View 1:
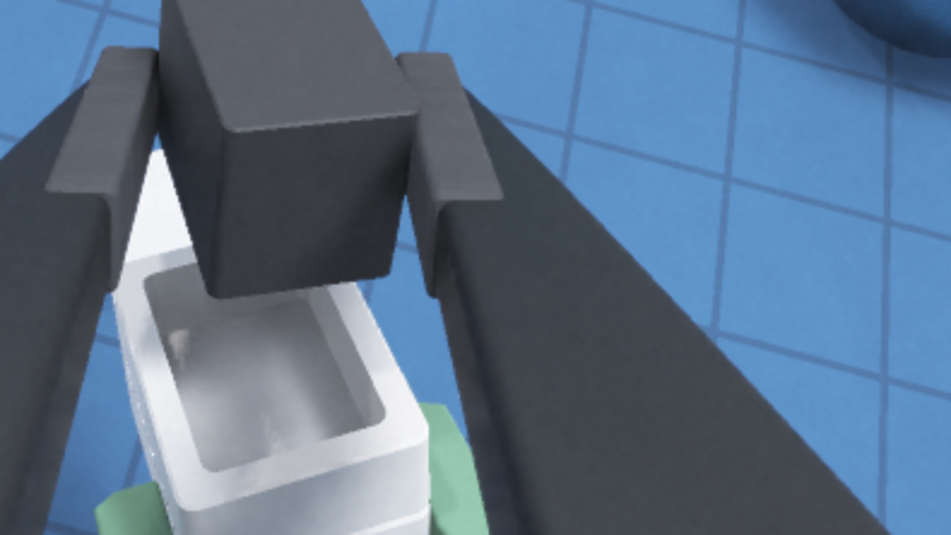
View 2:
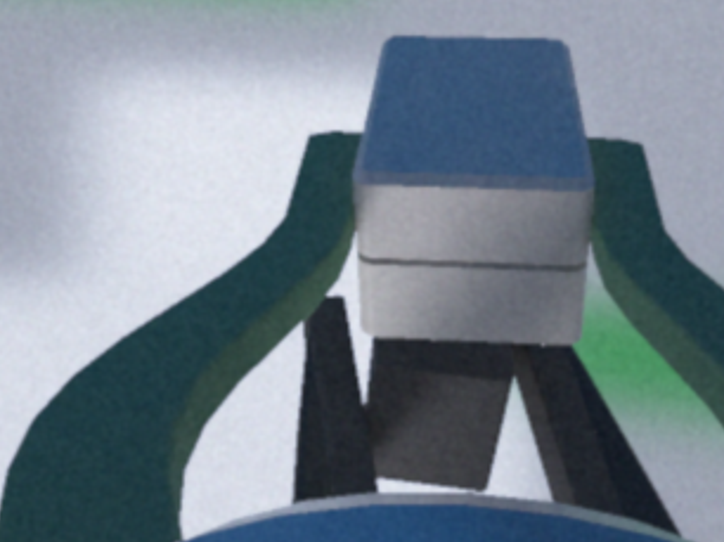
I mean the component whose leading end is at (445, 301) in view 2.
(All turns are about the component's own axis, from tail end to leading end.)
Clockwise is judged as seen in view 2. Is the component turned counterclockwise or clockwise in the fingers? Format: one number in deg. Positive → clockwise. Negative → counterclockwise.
16
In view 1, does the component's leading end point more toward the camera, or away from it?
away
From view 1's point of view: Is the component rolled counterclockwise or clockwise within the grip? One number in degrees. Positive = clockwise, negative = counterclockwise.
-16
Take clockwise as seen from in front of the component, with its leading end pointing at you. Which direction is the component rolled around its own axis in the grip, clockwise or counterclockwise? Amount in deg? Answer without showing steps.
clockwise, 16°
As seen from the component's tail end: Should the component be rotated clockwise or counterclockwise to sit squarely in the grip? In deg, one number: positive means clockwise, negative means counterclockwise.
16
